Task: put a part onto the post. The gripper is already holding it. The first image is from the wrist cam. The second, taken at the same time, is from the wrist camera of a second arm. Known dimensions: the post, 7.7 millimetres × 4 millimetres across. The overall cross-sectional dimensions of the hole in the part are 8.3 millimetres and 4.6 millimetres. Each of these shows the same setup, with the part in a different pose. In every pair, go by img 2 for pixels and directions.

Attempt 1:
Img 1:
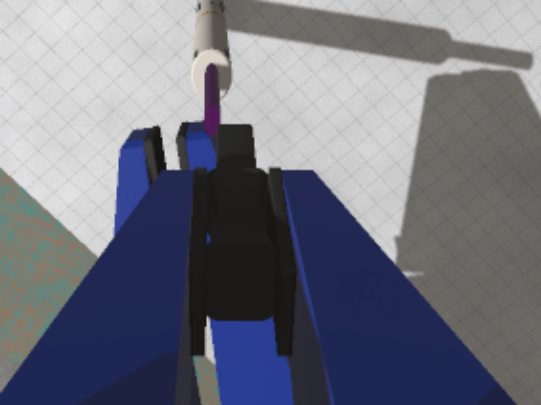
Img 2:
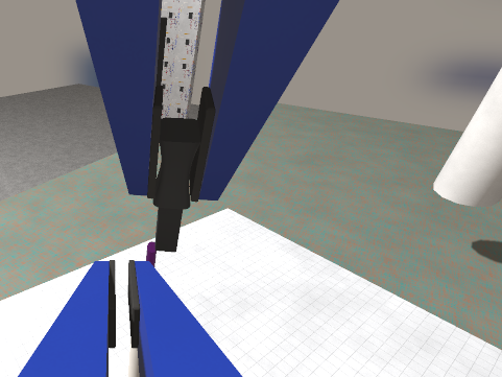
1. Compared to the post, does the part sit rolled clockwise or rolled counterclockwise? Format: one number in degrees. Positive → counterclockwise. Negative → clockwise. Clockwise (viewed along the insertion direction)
0.0
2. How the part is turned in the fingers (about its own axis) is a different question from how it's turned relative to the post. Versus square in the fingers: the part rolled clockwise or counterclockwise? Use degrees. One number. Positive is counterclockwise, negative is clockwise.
0.0
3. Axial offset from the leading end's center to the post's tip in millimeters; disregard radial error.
6.3 mm

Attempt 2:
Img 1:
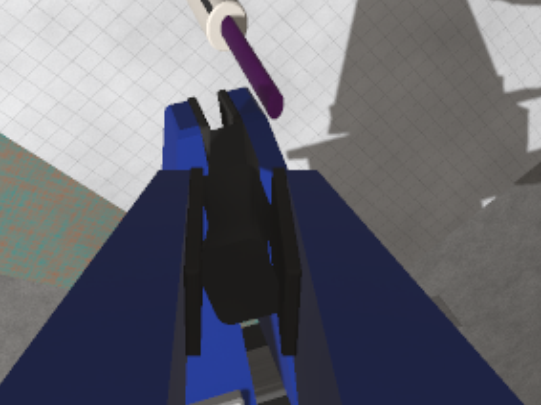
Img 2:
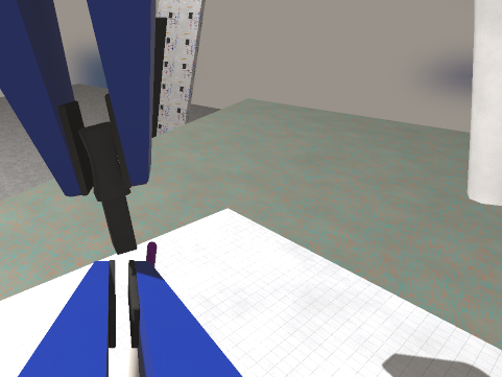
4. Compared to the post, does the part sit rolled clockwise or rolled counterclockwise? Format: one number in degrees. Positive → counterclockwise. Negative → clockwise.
19.5
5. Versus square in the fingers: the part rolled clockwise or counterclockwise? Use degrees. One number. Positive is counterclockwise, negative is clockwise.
19.5
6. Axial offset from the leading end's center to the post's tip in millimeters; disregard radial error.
4.0 mm

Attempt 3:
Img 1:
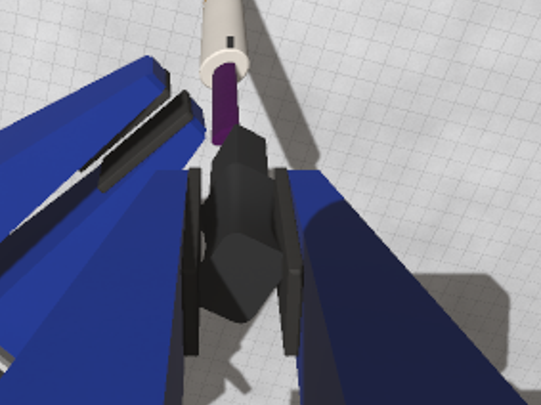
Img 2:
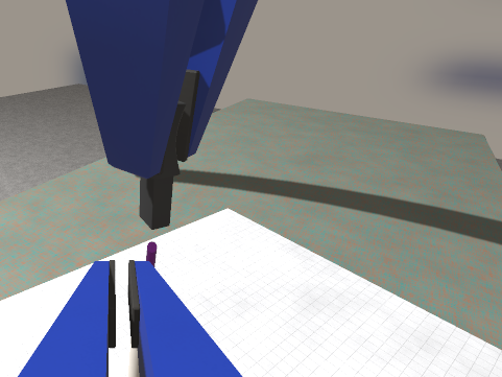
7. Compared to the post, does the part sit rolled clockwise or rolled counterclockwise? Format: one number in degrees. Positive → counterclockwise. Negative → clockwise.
28.9
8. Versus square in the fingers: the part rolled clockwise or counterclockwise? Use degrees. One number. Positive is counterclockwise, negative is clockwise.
-28.6
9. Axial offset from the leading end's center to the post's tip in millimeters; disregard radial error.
10.3 mm

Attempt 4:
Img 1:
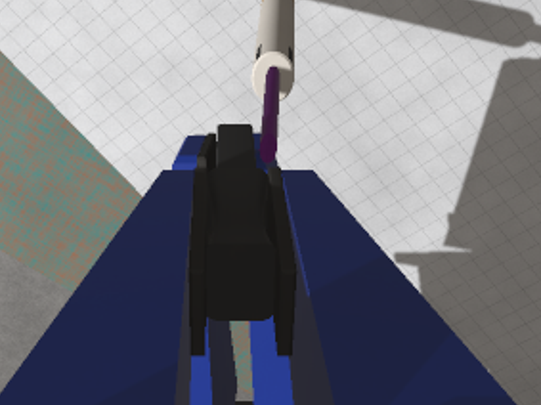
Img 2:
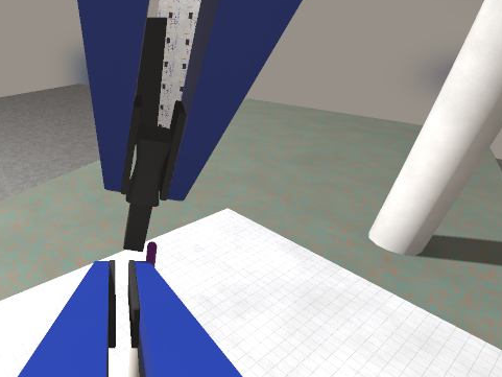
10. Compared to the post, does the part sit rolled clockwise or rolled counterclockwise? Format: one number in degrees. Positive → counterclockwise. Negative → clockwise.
2.3
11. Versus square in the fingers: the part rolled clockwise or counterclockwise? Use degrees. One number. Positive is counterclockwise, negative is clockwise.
0.0
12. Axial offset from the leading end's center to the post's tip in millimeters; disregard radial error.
1.1 mm

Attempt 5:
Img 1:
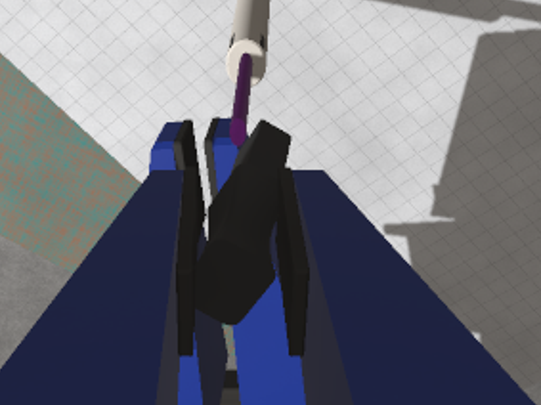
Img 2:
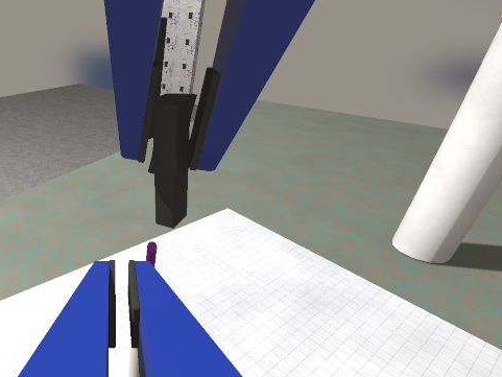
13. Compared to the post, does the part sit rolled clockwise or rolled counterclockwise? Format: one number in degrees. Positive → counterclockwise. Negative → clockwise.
-28.3
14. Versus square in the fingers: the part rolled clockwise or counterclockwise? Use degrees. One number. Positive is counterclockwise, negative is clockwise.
-28.2
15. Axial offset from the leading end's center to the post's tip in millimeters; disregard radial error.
11.7 mm

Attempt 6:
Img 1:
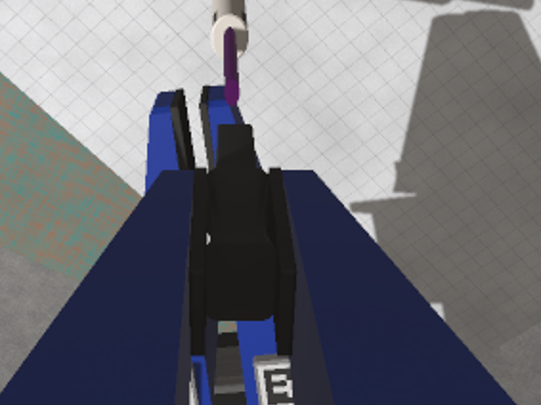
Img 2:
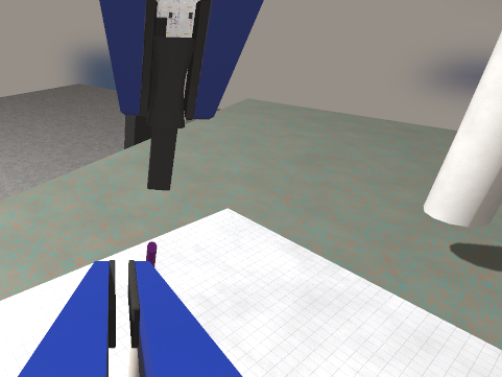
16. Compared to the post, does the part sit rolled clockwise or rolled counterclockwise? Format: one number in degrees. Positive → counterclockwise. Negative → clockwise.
0.0
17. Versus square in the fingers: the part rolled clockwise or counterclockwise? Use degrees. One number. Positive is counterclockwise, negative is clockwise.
0.0
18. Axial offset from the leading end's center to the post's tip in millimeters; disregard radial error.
28.6 mm
